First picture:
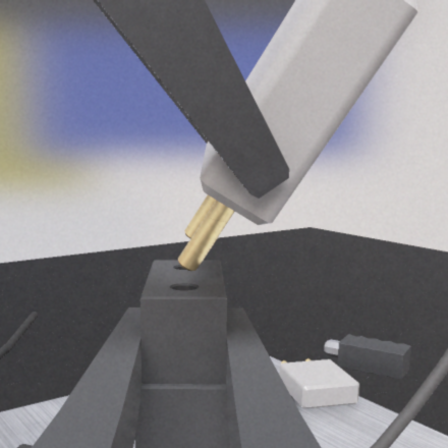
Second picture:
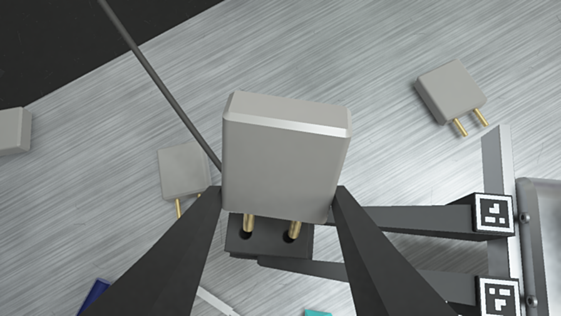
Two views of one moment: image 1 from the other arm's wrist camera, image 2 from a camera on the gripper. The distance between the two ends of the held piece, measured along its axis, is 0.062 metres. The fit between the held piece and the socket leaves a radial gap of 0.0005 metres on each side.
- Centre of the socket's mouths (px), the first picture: (185, 276)
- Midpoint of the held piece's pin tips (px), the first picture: (188, 250)
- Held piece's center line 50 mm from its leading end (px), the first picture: (324, 42)
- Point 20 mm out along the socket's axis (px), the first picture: (184, 186)
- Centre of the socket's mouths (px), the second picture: (266, 234)
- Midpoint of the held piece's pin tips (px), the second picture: (270, 231)
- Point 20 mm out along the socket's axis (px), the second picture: (260, 229)
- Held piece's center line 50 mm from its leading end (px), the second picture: (284, 139)
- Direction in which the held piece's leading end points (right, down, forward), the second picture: [-0.11, 0.74, 0.67]
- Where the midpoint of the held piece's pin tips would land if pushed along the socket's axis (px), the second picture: (272, 233)
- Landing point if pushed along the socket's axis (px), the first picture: (188, 278)
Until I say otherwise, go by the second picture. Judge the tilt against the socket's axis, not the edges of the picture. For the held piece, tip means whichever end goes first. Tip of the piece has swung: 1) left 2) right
1
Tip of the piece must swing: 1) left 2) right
2
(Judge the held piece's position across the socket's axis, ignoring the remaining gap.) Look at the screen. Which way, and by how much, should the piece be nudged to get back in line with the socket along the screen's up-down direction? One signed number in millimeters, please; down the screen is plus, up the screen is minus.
+0.6 mm
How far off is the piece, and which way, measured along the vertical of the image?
0.6 mm toward the top
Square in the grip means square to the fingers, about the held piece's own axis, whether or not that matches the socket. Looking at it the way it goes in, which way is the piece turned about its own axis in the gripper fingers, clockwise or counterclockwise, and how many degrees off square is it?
5.2° clockwise
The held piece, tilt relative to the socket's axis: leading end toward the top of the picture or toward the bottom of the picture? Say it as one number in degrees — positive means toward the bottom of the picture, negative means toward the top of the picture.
30.5
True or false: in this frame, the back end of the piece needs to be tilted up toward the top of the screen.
False
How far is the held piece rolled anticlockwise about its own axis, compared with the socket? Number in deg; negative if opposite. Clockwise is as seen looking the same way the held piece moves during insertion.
-0.4
